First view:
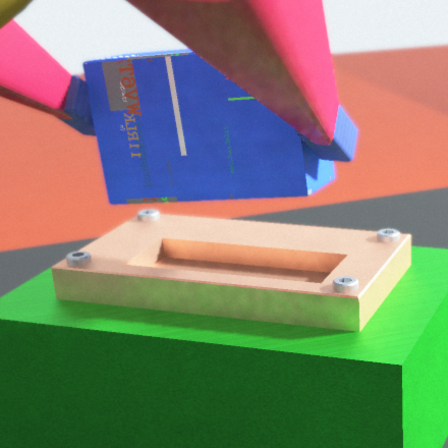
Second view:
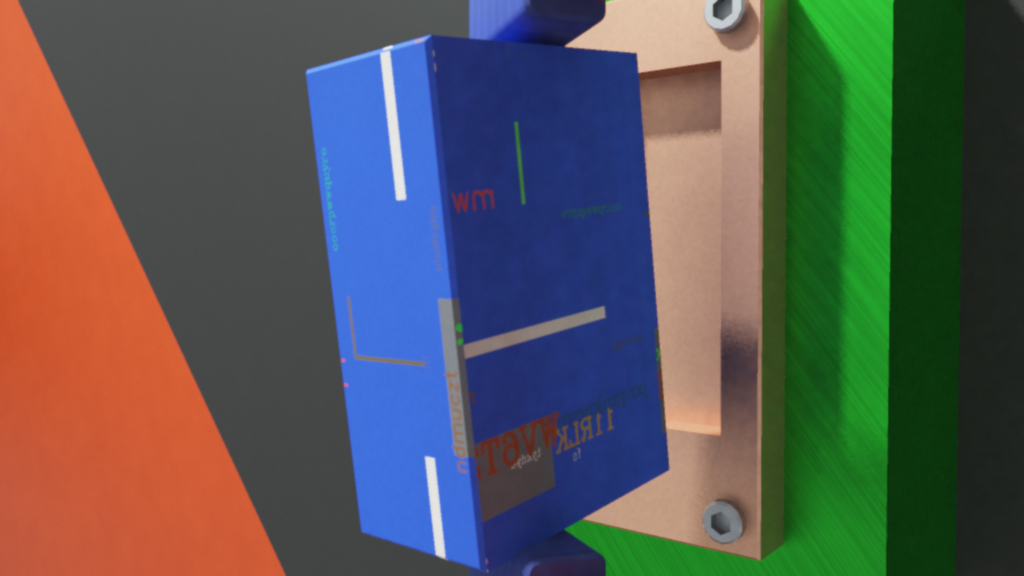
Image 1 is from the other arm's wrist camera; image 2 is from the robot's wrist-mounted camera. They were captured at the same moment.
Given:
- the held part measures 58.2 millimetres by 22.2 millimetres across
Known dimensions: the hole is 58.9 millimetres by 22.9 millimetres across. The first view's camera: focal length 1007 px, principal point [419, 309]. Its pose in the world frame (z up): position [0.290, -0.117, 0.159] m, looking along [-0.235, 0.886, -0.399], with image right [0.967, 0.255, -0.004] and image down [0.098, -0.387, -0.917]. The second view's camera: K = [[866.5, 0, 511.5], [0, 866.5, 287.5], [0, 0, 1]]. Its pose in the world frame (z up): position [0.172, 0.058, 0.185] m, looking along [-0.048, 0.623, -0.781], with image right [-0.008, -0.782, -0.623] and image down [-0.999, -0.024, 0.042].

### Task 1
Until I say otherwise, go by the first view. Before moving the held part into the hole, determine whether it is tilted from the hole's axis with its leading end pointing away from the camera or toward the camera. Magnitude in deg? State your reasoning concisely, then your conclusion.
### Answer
If it were straight, the held part would be seen about 73° from end-on
It's seen about 80° from end-on
Its rear end leans 80 - 73 = 7° away from the camera, so its leading end points toward the camera
Final answer: 7° toward

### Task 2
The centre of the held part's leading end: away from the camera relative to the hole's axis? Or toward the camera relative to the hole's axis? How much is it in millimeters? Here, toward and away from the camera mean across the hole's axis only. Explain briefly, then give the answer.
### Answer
The first view: leading end at [223, 192], hole at [237, 259]
The second view: leading end at [592, 267], hole at [656, 250]
Let g be the gap along the axis, d the offset away from the first view's camera, and s the offset to the right in the first view
s ≈ -2.2 mm
In the first view it looks 18.7 mm out along the axis: 0.94 g + 0.35 d = 18.7
In the second view it looks 9.4 mm out along the axis: 0.49 g + 0.79 d + 0.37 s = 9.4
Solving: g = 19.6 mm, d = 0.8 mm
Final answer: 0.8 mm away

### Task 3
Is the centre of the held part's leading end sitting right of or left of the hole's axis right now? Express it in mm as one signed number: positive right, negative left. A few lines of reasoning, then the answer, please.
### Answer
Leading end at [223, 192], hole at [237, 259]
Gap along the axis ≈ 19.6 mm
Pushed straight in, it lands at [229, 258]
Its miss has a component of 8.0 px left
Scale that way ≈ 3.57 px/mm
Offset = 8.0 / 3.57 = 2.2 mm
Final answer: -2.2

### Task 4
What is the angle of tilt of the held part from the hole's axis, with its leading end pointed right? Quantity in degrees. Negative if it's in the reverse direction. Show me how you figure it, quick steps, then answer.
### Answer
Leading end at [223, 192]
30 mm back along its center line: [206, 82]
If it were straight, that would be at [214, 83]
The difference has a component of 7.8 px left
At about 3.82 px/mm, that's 7.8 / 3.82 = 2.0 mm
Its rear end leans asin(2.0 / 30) = 4° that way, so its leading end points right
Final answer: 4

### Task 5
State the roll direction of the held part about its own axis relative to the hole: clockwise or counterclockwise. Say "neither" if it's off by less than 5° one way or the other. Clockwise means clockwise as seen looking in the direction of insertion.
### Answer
neither
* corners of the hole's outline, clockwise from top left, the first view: [123, 264], [162, 237], [348, 254], [321, 283]
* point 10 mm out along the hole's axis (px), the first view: [234, 225]
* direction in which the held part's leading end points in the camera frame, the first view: [0.09, 0.95, 0.31]
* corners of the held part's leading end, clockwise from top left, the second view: [520, 81], [636, 57], [668, 464], [554, 445]
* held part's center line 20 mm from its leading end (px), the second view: [500, 287]
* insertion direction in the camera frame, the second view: [0.62, -0.04, 0.78]
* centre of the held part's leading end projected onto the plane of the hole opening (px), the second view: [657, 264]

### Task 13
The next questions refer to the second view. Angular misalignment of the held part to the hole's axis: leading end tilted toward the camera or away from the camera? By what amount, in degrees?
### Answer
4° toward
